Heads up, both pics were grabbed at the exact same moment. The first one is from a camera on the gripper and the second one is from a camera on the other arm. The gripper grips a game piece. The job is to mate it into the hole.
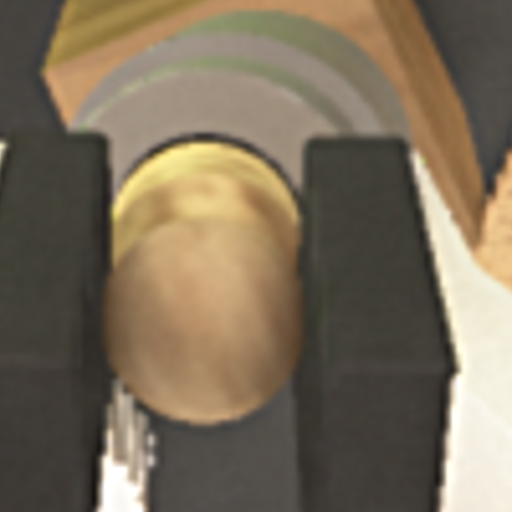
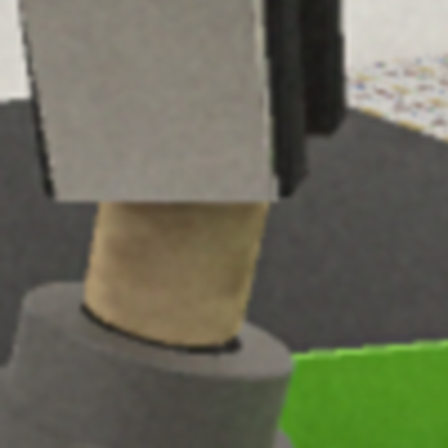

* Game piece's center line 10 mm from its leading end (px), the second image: [182, 212]
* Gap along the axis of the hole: 1.2 mm
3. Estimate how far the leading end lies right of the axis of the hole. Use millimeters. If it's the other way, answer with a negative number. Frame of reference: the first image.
0.0
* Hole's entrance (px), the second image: [162, 326]
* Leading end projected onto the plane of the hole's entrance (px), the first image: [207, 231]
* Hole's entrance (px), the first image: [207, 228]
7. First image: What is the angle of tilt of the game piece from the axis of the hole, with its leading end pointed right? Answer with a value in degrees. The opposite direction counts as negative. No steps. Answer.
-9.2
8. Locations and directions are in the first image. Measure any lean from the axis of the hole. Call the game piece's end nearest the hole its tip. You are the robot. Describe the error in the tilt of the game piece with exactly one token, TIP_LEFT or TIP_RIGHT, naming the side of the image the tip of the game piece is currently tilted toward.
TIP_LEFT
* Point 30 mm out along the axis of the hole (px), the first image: [130, 327]
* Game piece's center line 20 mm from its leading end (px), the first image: [204, 298]
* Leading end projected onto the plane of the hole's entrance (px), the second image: [159, 325]
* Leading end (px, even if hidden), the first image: [205, 234]
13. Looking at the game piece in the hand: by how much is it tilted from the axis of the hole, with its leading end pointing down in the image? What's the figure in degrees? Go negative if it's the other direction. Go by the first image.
-0.2
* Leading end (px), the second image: [162, 313]
